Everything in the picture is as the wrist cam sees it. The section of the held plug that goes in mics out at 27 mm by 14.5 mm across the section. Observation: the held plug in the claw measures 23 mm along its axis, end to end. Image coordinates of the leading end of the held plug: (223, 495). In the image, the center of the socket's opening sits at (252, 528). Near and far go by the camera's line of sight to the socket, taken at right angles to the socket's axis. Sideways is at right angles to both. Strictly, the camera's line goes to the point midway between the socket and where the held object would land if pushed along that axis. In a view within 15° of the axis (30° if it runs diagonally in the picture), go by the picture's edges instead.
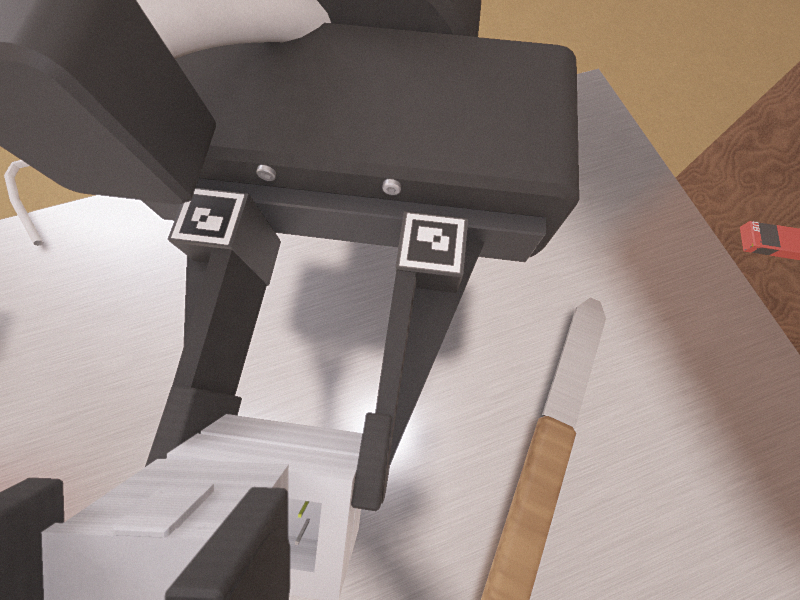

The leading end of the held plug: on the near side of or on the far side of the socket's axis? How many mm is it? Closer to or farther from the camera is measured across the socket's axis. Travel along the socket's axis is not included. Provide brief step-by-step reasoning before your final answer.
Leading end at (223, 495), socket at (252, 528)
Gap along the axis ≈ 0.4 mm
Pushed straight in, it lands at (224, 494)
Its miss has a component of 8.8 px to the near side
Scale that way ≈ 4.58 px/mm
Offset = 8.8 / 4.58 = 1.9 mm
Final answer: 1.9 mm to the near side
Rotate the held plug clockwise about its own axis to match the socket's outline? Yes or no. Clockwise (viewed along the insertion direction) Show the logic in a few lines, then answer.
Across its leading end, its midline runs from (159, 492) to (289, 497)
Matched to the socket, that would run from (159, 486) to (288, 503)
So it's rolled about 5° counterclockwise
Final answer: Yes
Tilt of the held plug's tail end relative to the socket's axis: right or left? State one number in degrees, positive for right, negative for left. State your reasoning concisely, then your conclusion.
Leading end at (223, 495)
20 mm back along its center line: (153, 571)
If it were straight, that would be at (151, 571)
The difference has a component of 1.8 px right
At about 6.62 px/mm, that's 1.8 / 6.62 = 0.3 mm
Its tail end leans asin(0.3 / 20) = 1° that way, so its leading end points left
Final answer: 1
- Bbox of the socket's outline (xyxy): [185, 483, 321, 572]
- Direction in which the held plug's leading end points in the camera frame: [0.03, -0.06, 1.00]
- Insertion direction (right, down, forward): [0.05, -0.06, 1.00]
